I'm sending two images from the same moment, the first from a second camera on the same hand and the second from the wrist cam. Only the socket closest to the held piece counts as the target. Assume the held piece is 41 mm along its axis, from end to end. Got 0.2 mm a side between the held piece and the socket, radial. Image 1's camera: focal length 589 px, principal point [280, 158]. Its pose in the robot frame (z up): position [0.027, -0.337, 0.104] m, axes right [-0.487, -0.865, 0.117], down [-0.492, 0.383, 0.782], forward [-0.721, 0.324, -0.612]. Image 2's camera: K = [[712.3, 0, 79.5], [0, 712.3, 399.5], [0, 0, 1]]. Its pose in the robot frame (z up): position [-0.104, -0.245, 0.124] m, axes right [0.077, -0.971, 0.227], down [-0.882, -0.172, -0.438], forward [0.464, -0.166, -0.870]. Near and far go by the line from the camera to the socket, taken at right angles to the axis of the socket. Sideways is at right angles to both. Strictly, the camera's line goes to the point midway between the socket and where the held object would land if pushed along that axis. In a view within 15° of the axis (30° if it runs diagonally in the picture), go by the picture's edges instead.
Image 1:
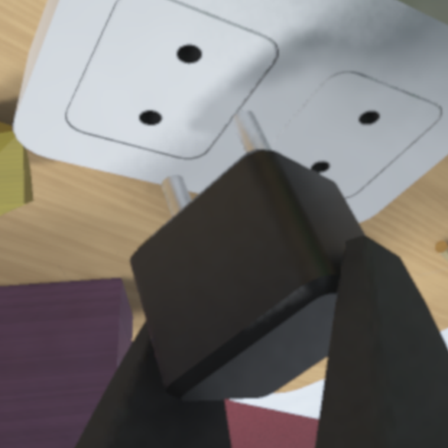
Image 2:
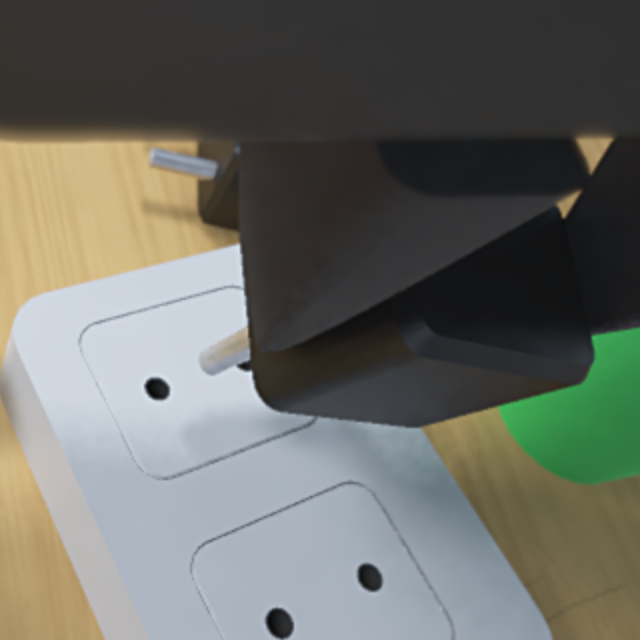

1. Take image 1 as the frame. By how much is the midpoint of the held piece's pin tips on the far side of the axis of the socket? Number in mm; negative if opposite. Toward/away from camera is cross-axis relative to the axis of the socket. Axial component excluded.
+3
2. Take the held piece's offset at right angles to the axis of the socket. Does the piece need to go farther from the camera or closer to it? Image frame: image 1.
Closer to the camera, by 3 mm.
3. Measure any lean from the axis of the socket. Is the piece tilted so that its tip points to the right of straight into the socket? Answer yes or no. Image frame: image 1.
no
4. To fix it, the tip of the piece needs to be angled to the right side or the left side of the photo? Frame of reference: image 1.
It needs to be angled to the right side.
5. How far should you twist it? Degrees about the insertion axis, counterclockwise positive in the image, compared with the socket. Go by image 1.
+20.1
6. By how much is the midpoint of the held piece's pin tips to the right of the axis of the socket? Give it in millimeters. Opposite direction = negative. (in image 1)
+7
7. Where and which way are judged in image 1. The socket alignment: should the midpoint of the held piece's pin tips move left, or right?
left
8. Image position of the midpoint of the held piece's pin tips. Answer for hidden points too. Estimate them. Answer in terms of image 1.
[205, 149]
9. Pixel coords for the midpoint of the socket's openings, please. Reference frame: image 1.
[168, 87]
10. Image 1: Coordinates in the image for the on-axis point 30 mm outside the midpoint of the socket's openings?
[169, 217]
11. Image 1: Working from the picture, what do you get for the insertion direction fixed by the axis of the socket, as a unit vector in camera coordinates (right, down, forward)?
[-0.12, -0.78, 0.61]
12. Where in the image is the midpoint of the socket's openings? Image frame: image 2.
[202, 374]
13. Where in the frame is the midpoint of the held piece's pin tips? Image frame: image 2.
[257, 370]
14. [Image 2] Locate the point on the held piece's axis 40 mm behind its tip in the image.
[490, 263]
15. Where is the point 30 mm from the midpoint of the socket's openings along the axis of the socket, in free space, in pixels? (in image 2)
[281, 275]
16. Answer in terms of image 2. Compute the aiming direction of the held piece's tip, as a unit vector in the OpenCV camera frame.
[-0.43, 0.26, 0.86]
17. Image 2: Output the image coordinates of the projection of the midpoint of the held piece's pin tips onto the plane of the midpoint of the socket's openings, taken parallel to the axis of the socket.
[223, 407]
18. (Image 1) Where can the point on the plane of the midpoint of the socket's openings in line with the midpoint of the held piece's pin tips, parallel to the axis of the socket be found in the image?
[203, 96]
